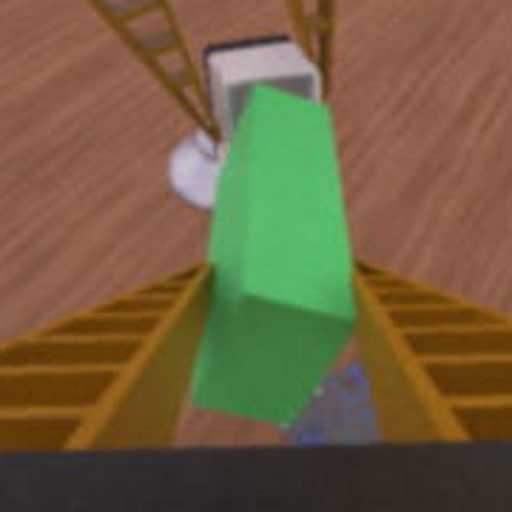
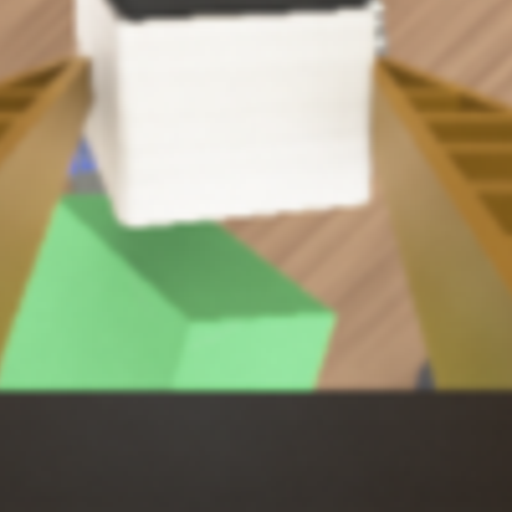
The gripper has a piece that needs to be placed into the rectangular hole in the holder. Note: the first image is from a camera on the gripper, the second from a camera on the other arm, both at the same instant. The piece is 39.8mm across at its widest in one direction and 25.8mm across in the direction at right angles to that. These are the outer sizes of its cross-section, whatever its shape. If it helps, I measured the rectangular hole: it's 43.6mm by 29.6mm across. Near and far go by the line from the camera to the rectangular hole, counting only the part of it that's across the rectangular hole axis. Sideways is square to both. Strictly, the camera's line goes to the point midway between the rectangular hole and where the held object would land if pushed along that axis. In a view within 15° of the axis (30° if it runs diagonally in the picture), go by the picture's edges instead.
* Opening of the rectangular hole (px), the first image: [274, 137]
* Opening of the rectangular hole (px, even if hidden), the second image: [210, 153]

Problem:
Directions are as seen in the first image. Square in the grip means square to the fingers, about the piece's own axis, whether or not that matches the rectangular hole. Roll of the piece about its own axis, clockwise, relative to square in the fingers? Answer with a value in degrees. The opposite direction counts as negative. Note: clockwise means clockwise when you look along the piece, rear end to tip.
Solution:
22
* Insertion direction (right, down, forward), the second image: [0.00, -0.99, -0.17]

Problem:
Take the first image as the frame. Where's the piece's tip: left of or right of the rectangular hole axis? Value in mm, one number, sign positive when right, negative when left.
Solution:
-2.3
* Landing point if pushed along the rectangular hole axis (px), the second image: [185, 168]

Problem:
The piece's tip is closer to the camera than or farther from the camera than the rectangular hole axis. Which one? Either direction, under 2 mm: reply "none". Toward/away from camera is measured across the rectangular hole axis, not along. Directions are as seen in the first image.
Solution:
Closer

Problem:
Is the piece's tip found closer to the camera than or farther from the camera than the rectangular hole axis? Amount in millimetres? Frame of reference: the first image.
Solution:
6.7 mm closer
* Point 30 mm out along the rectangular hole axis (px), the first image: [300, 180]

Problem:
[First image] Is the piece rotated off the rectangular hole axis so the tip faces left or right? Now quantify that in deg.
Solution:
15° right
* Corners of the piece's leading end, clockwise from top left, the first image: [254, 82], [328, 107], [285, 198], [217, 178]

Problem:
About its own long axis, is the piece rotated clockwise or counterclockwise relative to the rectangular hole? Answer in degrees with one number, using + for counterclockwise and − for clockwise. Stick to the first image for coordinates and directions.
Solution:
-22
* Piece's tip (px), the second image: [186, 250]
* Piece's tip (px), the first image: [270, 144]
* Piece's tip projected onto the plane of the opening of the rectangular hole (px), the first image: [261, 126]

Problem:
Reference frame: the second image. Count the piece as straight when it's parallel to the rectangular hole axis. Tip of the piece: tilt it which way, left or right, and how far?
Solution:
16° to the left

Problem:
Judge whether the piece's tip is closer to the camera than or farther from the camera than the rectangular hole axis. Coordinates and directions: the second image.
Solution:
Closer

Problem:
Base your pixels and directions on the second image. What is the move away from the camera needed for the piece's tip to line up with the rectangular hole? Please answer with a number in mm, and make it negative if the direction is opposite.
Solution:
6.1
